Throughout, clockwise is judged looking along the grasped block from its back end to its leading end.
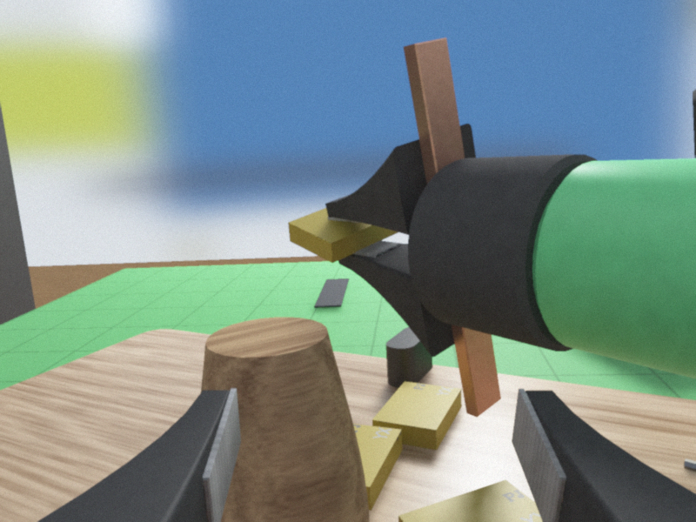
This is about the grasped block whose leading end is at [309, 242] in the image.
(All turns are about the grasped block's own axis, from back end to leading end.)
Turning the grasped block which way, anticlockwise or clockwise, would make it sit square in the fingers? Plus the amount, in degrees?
Clockwise, 15°
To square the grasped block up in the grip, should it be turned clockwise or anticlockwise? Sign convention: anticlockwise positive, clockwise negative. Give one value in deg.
-15
